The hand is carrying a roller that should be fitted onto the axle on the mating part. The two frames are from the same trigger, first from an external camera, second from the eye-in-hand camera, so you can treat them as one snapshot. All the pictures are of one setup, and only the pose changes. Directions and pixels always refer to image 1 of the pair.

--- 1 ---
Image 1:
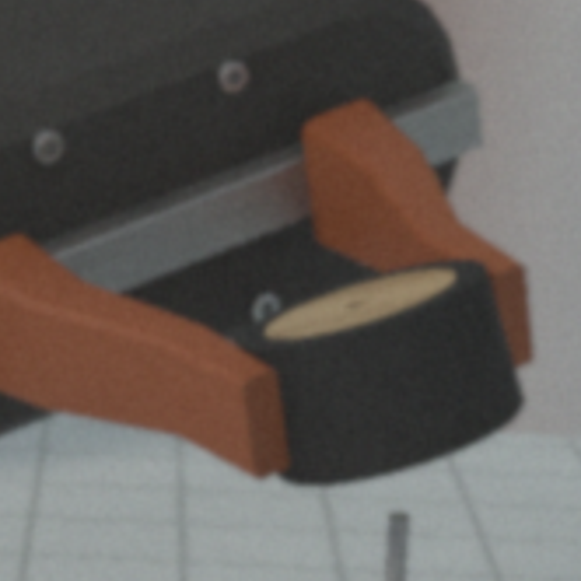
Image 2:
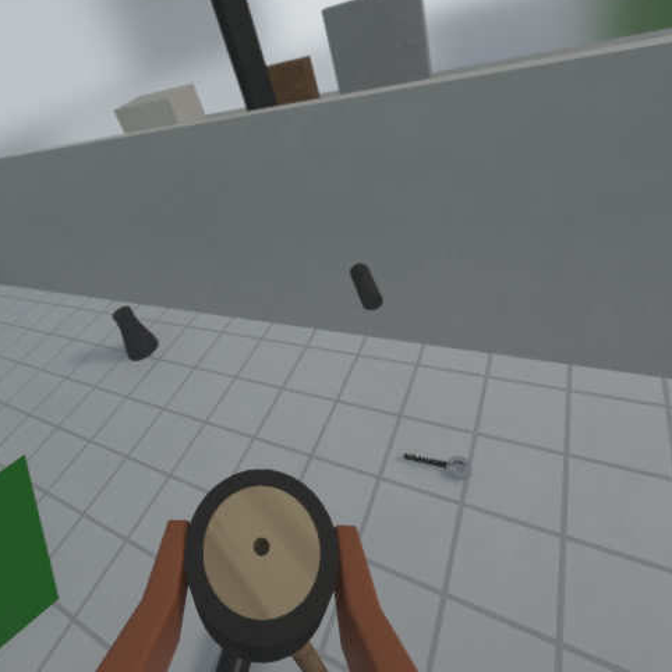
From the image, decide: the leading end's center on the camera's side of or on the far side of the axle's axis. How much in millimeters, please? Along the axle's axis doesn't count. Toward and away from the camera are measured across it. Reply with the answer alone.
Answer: 2.2 mm to the camera's side
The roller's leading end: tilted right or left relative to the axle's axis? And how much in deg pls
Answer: 20 degrees right
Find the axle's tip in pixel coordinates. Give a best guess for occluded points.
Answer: (399, 515)

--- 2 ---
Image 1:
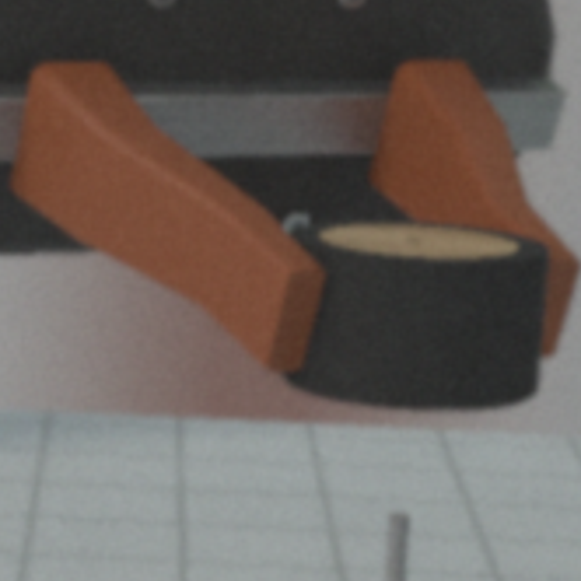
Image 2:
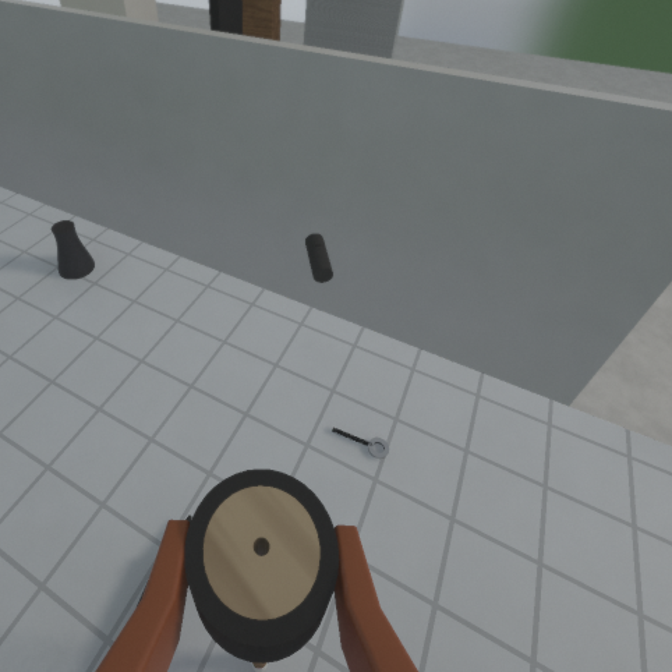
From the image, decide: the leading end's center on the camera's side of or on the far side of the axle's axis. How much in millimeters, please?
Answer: 0.0 mm
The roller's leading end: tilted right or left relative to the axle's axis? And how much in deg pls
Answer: 0 degrees
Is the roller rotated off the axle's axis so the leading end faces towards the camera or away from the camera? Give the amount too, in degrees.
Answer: 0 degrees
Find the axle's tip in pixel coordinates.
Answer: (399, 515)

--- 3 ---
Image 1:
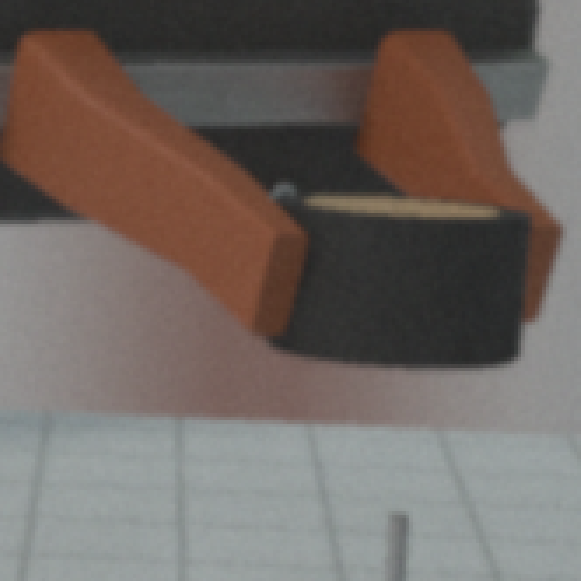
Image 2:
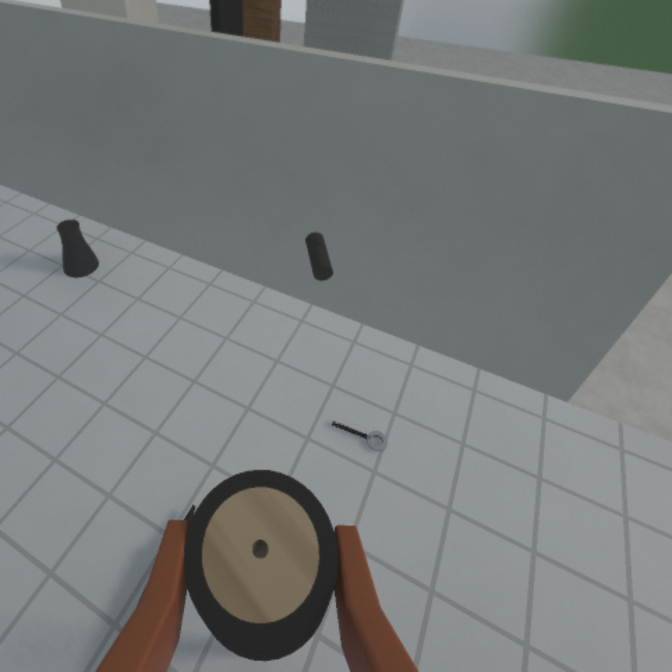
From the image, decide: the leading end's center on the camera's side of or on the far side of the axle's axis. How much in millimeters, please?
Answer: 5.6 mm to the far side
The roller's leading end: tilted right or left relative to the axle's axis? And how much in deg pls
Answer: 0 degrees
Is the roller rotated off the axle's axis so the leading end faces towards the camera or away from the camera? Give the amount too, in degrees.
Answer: 3 degrees towards
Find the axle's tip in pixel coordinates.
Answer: (399, 515)
